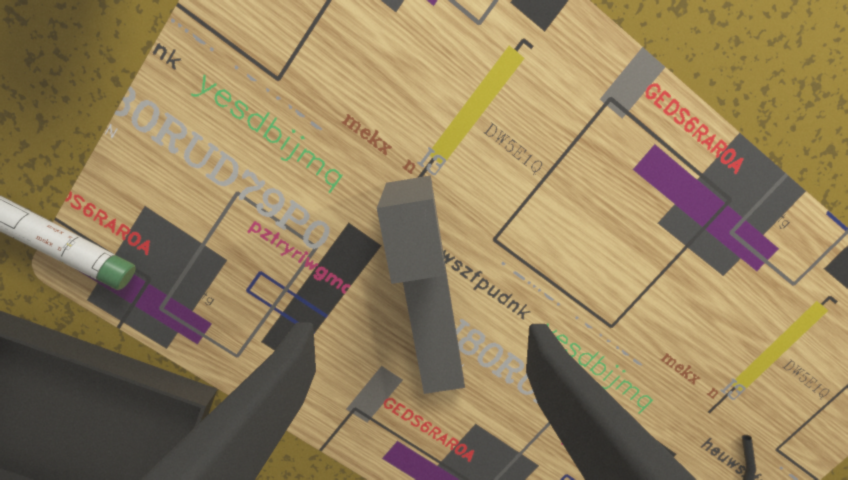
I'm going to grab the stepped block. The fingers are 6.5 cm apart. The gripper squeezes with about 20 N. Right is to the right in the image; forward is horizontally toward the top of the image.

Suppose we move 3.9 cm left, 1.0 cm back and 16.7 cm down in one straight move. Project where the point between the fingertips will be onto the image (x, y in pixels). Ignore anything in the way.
[358, 233]

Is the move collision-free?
No

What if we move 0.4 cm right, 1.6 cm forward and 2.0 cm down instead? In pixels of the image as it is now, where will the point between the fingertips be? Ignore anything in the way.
[432, 277]
